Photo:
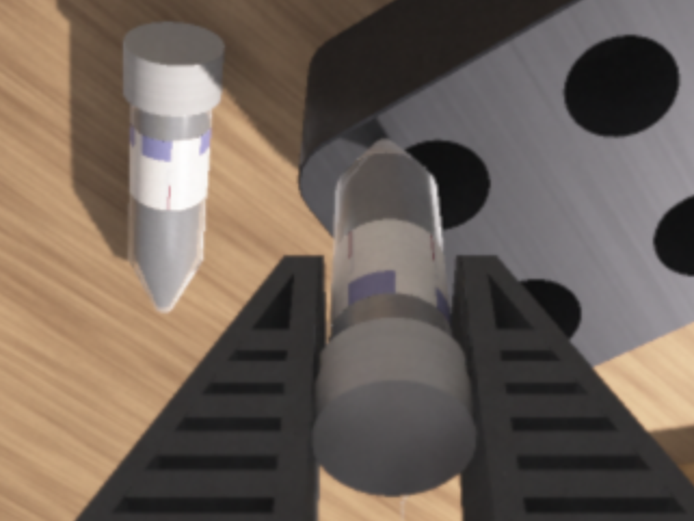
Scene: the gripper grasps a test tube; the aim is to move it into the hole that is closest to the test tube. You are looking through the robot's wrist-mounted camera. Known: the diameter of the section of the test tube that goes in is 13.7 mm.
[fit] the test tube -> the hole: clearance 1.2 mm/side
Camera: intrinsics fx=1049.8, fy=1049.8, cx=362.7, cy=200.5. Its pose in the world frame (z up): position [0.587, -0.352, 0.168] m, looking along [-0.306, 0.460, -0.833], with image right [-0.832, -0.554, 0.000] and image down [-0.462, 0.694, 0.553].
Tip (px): (384, 149)
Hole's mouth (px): (436, 186)
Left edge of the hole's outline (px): (382, 190)
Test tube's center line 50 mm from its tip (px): (392, 393)
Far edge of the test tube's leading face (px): (385, 159)
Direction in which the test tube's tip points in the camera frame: [0.00, -0.55, 0.83]
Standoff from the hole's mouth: 1 mm
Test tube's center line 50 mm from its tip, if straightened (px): (392, 393)
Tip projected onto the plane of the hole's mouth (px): (384, 146)
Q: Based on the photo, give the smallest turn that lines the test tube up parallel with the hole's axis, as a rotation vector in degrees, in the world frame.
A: [0, 0, 0]
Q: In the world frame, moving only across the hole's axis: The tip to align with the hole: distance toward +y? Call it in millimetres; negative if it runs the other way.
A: 2
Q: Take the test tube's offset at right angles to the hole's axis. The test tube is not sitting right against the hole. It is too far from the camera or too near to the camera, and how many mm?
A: Too near to the camera, by 8 mm.
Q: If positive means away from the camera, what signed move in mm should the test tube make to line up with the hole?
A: +8 mm
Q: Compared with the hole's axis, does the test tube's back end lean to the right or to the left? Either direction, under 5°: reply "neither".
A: neither
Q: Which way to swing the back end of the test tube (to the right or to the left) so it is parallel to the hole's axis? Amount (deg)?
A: 0°
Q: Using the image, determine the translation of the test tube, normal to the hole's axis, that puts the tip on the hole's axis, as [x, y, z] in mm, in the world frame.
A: [-10.4, 1.5, 0.0]
